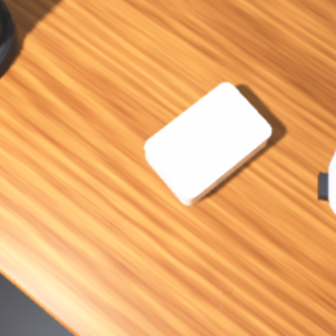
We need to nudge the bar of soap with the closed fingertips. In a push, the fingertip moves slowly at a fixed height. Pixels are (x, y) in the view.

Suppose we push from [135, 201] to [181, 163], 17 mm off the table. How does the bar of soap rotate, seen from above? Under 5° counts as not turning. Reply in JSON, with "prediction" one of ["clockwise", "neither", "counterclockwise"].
{"prediction": "neither"}

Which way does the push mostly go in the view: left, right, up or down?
right
